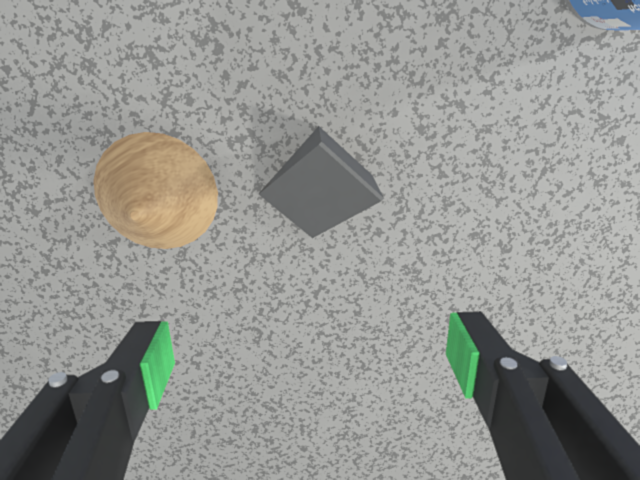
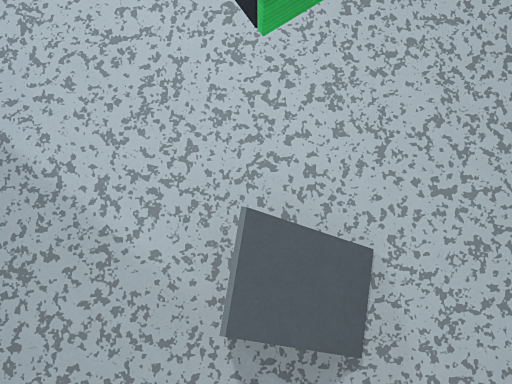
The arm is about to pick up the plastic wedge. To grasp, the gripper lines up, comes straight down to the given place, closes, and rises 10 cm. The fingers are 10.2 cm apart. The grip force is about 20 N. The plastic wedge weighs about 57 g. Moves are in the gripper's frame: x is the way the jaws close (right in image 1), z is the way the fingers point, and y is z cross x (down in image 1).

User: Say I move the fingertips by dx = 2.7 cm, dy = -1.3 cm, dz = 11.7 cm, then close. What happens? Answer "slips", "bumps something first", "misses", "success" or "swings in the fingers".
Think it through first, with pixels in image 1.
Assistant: Open fingertips: (267, 202) and (438, 198)
Their height above the table: 1.7 cm
Way in: clear.
The fingers overlap it by 2.9 cm from their tips.
They meet a corner or a slope.
That's too steep for friction to hold.
Answer: slips

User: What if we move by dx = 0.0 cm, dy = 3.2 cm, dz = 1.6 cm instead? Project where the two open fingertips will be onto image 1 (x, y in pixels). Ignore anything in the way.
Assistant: (192, 381) and (429, 373)

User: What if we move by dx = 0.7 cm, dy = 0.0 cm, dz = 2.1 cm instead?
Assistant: (202, 310) and (449, 302)

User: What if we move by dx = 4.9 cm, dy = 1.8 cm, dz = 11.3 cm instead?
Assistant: (305, 251) and (470, 247)

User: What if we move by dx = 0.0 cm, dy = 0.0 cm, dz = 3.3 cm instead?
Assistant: (191, 296) and (425, 289)
